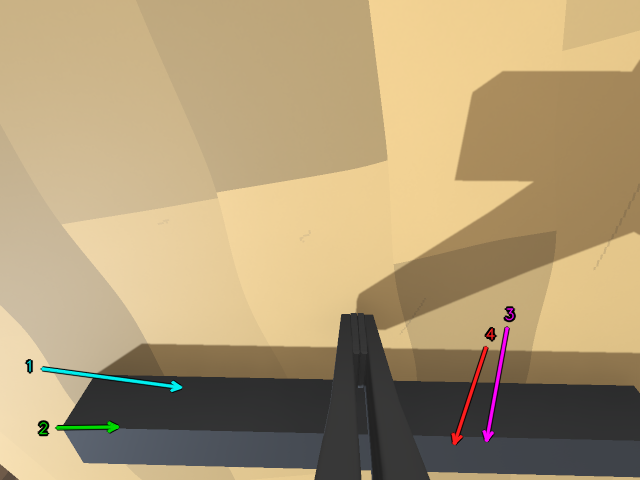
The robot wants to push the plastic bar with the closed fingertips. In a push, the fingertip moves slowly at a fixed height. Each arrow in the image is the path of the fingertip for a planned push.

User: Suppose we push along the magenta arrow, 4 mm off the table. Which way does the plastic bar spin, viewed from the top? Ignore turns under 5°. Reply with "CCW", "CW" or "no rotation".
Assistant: CW
